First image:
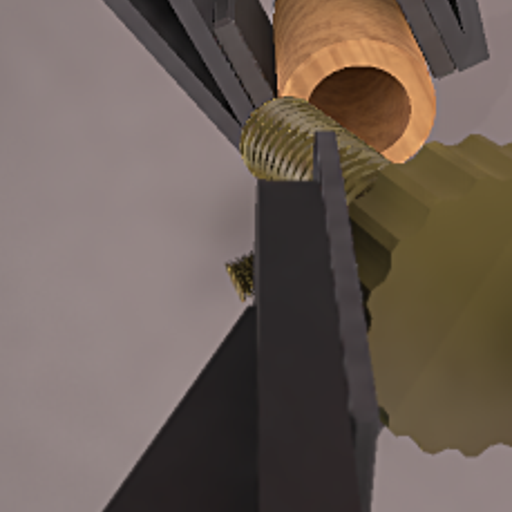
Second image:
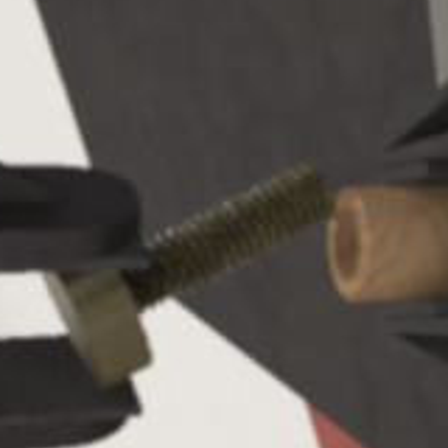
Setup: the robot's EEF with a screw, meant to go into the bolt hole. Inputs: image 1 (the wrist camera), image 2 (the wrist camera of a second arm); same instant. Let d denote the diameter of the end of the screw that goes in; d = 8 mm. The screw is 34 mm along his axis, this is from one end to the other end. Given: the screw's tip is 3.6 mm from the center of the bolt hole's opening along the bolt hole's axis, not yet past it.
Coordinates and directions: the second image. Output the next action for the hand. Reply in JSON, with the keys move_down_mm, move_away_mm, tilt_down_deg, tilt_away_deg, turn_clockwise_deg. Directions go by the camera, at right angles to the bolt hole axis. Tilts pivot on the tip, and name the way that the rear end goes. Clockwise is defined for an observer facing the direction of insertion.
{"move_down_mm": 6.6, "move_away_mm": 2.4, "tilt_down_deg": -23, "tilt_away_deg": 0, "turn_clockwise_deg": 0}
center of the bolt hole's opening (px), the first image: (358, 112)
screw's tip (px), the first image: (280, 138)
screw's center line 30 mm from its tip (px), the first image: (466, 288)
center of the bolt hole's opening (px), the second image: (346, 244)
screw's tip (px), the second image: (322, 190)
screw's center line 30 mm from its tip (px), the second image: (98, 299)
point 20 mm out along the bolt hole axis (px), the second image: (186, 251)
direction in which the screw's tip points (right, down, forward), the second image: [0.88, -0.44, 0.18]
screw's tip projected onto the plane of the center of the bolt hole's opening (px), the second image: (351, 189)
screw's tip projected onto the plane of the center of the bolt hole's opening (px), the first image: (278, 118)
